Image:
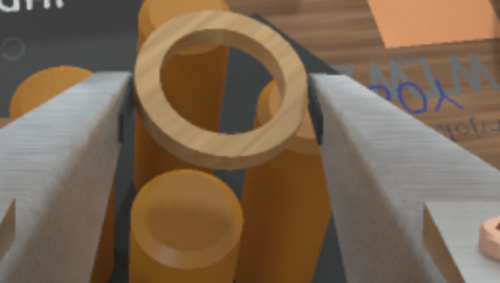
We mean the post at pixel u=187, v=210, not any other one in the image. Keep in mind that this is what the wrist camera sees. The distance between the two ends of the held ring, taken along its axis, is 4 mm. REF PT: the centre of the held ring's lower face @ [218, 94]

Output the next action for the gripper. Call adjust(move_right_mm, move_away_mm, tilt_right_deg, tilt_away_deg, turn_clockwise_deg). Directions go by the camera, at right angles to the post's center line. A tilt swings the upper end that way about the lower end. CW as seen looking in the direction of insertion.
adjust(-2.9, -14.8, -5, 3, 0)
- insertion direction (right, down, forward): [-0.09, 0.72, 0.69]
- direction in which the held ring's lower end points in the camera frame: [-0.18, 0.67, 0.73]
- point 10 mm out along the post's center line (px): [191, 176]
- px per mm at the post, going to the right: 6.0
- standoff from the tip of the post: 13 mm
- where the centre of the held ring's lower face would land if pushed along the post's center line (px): [212, 140]
